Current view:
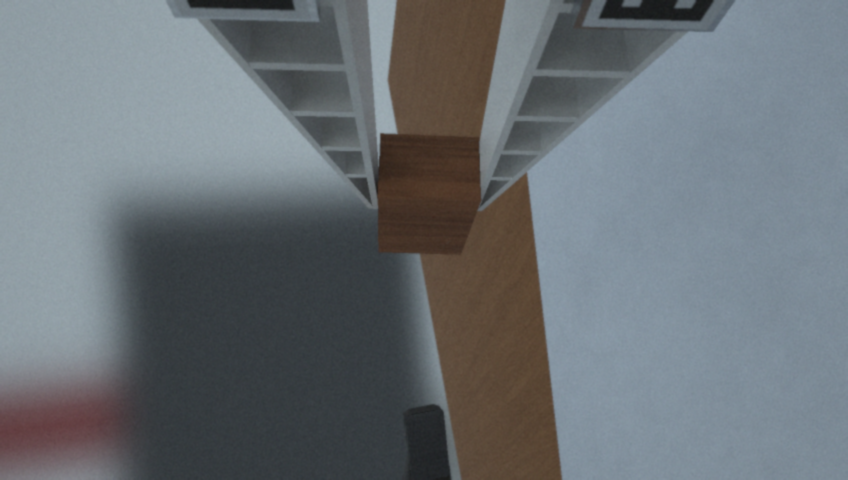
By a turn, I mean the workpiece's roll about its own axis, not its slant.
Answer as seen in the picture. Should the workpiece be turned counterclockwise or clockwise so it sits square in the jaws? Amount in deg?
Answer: 0°

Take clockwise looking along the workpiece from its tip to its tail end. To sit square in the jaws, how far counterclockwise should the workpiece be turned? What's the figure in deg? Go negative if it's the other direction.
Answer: 0
